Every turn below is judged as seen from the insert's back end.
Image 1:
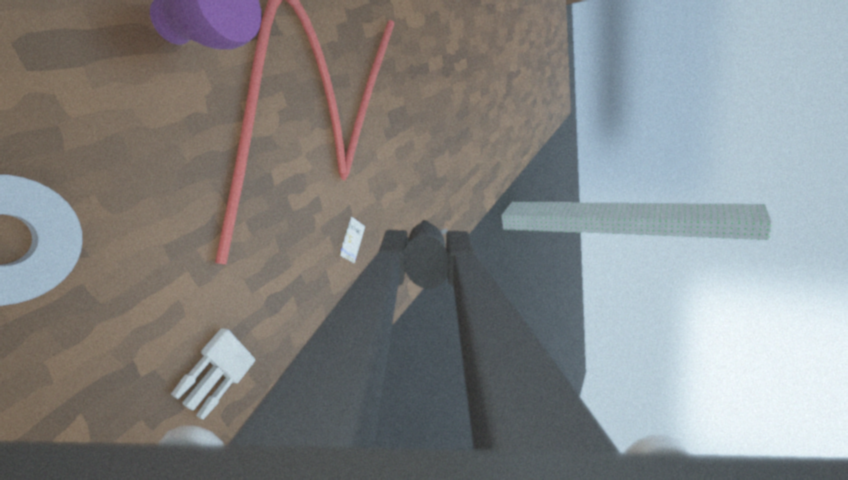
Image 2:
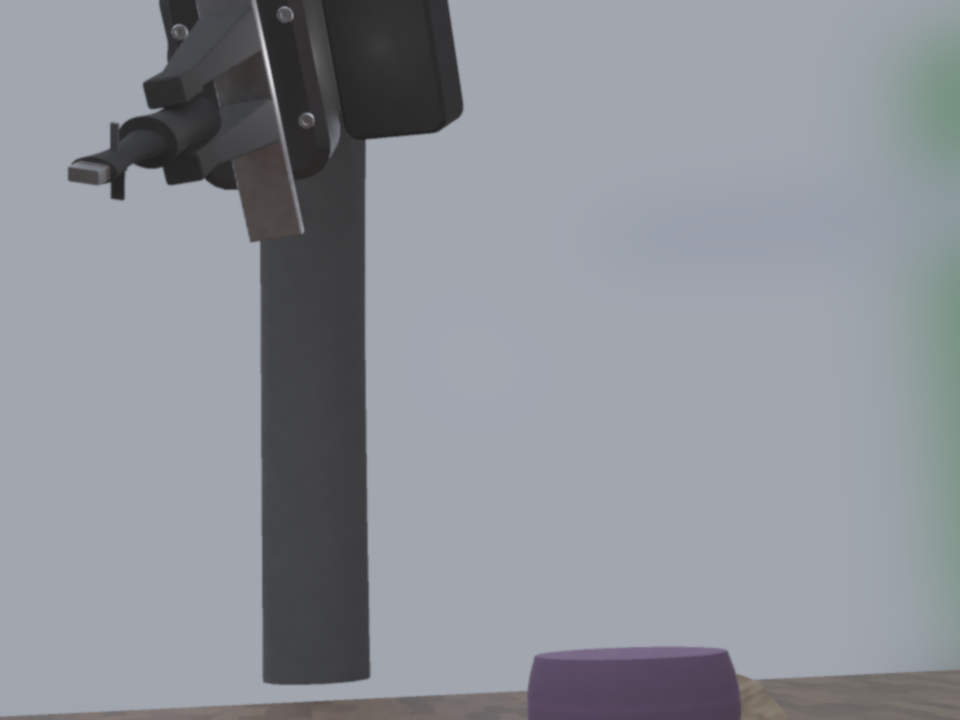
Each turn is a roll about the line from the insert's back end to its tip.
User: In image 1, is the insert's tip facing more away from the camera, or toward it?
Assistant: Away

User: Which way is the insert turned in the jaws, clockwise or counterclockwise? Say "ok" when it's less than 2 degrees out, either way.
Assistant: Counterclockwise
